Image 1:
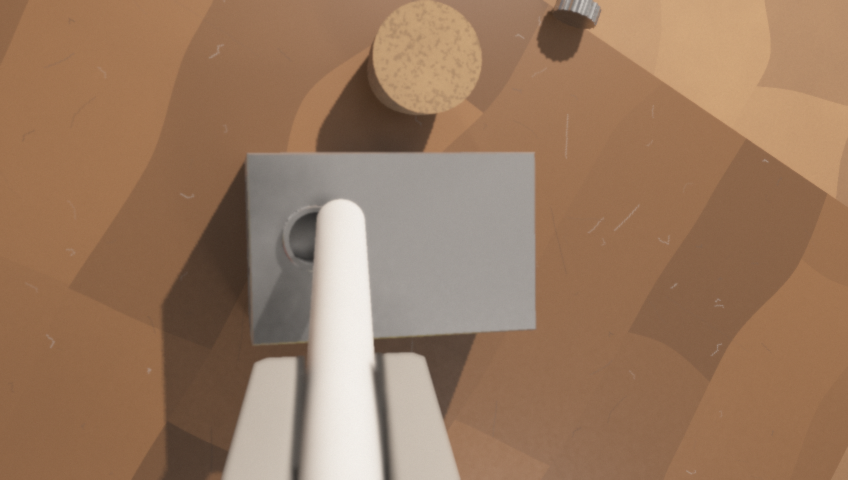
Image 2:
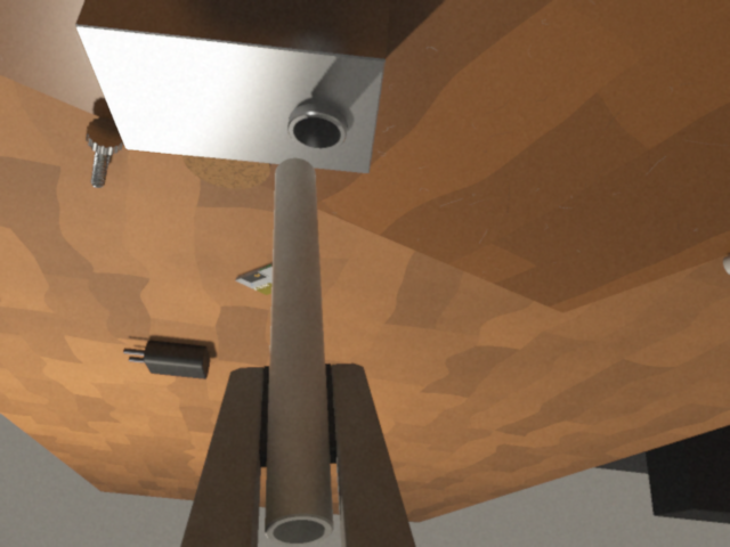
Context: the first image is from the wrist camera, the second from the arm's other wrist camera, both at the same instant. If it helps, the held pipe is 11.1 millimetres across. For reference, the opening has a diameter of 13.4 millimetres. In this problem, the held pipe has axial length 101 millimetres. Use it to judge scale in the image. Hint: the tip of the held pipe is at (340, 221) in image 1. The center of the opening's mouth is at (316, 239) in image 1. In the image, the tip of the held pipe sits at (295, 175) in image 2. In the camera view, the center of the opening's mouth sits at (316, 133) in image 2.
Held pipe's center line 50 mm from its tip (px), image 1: (340, 329)
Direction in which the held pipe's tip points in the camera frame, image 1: [-0.10, -0.40, 0.91]
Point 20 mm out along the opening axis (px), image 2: (309, 193)
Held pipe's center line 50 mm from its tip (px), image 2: (296, 305)
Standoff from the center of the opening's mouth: 11.5 mm
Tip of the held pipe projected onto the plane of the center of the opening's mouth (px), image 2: (300, 141)
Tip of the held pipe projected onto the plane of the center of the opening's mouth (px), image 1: (334, 220)
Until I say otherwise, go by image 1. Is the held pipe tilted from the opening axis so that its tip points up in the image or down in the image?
Up
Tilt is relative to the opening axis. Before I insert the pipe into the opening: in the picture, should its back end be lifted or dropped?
Lifted
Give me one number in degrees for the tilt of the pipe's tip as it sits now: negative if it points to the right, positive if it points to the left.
-6.8°
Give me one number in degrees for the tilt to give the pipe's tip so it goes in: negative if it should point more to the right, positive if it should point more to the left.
+6.8°
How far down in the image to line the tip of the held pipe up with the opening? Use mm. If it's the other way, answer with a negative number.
4.6
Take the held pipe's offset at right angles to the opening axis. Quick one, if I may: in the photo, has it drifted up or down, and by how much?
Up, 4.6 mm
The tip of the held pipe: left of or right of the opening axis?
Right
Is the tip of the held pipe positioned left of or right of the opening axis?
Right
